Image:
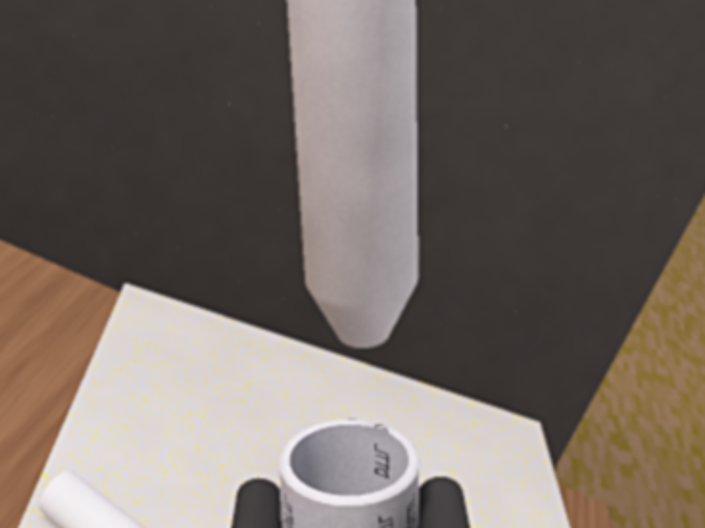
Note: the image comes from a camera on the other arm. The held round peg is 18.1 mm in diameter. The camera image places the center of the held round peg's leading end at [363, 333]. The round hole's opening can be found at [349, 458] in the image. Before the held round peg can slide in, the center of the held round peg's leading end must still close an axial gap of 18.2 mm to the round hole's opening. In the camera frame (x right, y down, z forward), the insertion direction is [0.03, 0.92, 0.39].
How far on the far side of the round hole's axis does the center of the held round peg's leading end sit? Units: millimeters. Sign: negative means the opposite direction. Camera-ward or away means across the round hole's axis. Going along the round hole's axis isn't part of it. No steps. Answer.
9
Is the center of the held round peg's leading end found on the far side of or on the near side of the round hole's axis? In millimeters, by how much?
9 mm to the far side
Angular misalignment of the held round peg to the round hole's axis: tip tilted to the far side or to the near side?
Far side
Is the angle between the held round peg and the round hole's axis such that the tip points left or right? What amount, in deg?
1 deg right
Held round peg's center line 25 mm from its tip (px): [358, 198]
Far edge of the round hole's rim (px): [348, 424]
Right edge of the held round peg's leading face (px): [388, 332]
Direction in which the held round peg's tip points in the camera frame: [0.05, 0.89, 0.46]
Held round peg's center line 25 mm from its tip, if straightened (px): [362, 193]
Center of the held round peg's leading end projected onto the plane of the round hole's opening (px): [364, 425]
